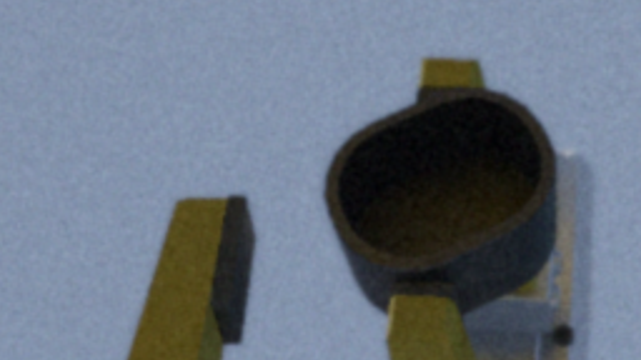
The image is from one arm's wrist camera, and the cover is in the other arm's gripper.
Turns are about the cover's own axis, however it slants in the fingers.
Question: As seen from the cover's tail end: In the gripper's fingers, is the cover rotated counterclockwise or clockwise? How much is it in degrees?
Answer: 30 degrees clockwise
